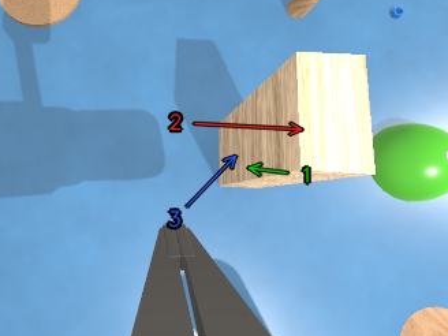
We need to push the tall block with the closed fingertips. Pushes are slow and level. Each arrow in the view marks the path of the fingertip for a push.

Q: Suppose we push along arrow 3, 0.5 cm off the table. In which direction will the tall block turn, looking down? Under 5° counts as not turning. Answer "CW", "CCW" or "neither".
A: CCW
